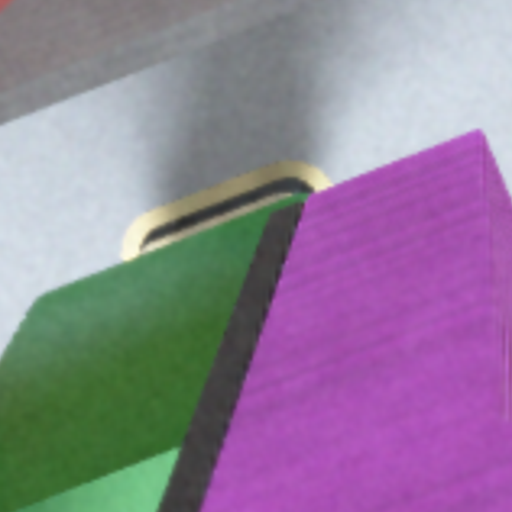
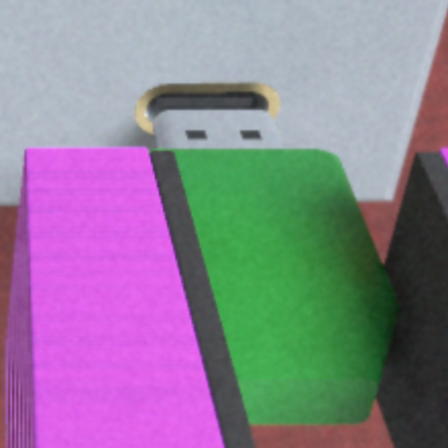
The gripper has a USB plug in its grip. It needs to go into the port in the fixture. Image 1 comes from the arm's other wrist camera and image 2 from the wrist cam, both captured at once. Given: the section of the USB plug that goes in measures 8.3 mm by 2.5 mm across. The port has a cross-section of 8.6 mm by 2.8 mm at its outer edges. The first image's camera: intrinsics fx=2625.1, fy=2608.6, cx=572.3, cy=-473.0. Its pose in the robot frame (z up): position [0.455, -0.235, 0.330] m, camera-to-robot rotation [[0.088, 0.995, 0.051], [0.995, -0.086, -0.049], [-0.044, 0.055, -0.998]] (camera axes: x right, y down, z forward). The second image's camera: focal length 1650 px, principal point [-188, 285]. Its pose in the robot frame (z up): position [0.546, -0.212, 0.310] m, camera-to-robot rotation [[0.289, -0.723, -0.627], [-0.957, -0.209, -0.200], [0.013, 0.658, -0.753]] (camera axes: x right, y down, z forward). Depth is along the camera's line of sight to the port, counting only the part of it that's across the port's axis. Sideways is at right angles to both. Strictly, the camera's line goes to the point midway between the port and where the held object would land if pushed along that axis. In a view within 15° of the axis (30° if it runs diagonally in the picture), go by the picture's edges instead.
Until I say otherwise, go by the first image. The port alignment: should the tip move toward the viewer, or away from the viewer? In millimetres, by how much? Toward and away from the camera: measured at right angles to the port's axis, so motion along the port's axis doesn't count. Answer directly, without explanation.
0.0 mm

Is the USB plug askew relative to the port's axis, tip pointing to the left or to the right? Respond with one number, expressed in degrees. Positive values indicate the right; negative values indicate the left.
-2
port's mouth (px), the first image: [230, 231]
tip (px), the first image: [223, 243]
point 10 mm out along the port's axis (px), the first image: [187, 310]
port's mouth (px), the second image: [207, 108]
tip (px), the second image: [211, 122]
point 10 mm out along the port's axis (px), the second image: [236, 197]
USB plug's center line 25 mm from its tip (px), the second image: [288, 366]
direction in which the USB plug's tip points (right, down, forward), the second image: [0.01, -0.64, 0.77]
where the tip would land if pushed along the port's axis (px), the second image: [207, 108]
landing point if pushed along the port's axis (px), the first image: [230, 230]
